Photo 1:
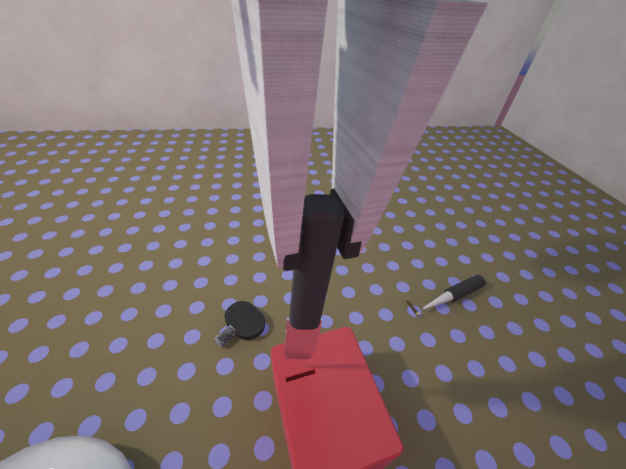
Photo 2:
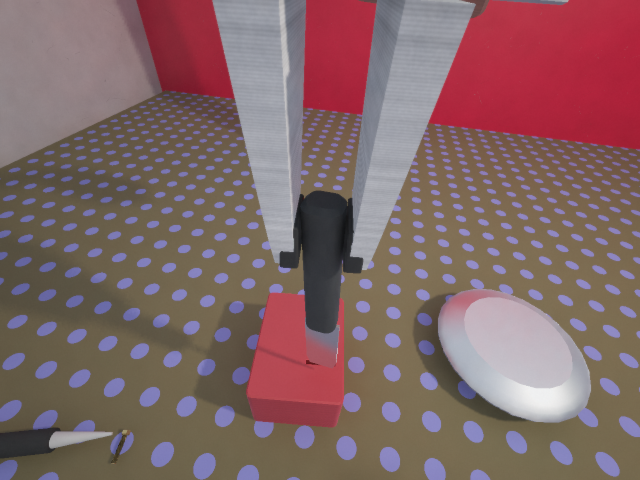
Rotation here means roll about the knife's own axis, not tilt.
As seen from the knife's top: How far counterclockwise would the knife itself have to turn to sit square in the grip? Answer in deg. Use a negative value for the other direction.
14

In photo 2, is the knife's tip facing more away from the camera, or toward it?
Away

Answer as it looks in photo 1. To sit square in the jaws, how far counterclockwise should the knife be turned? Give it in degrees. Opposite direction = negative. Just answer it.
14
